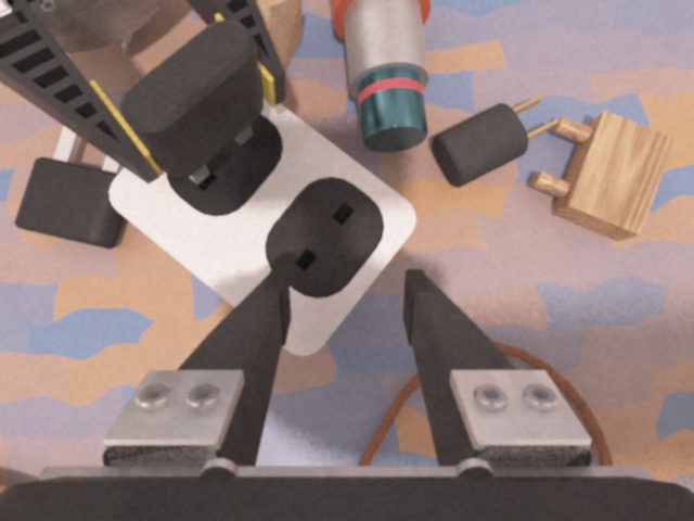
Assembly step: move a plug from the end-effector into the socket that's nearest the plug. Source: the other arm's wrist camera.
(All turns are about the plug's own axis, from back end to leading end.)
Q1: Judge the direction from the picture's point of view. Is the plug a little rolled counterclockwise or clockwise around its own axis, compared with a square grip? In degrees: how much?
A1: 10° counterclockwise

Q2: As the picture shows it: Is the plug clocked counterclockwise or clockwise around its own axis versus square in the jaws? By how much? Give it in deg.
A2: 10° counterclockwise

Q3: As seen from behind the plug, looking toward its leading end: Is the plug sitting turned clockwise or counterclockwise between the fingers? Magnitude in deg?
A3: 10° counterclockwise
